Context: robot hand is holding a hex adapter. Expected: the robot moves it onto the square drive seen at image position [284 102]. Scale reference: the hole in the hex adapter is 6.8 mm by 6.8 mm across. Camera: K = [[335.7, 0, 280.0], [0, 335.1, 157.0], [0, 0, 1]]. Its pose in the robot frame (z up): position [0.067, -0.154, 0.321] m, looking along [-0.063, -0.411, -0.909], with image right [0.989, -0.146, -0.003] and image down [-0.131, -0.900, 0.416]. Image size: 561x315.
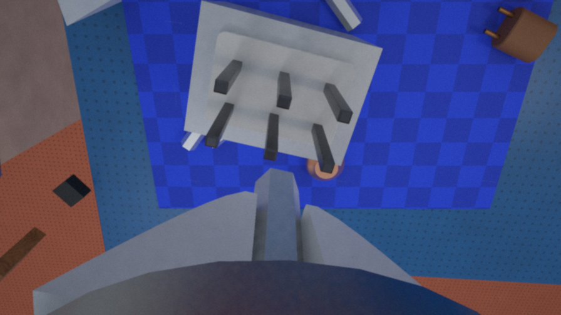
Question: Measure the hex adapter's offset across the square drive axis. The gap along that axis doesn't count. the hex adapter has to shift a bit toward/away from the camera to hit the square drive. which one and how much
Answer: toward, 17.0 mm
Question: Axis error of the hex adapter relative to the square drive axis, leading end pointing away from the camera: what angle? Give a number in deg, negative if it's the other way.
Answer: -2
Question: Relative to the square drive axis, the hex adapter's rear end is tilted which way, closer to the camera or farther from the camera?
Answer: Farther
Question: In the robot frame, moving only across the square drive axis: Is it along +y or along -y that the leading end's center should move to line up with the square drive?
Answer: +y
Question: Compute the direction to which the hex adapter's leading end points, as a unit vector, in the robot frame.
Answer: [0.01, 0.04, -1.00]
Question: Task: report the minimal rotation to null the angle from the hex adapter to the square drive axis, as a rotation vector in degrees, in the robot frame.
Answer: [-2, 1, 0]
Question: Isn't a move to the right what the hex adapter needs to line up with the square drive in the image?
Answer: Yes
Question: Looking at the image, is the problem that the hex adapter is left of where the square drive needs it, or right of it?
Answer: It's left of it.
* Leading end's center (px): x=277, y=186
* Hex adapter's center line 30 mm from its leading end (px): x=275, y=243
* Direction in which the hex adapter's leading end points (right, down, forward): [0.01, -0.45, 0.89]
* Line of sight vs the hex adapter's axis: 32 degrees
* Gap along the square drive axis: 49.1 mm
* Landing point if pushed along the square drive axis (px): x=278, y=136
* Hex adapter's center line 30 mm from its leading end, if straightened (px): x=275, y=239
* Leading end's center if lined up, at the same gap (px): x=285, y=141
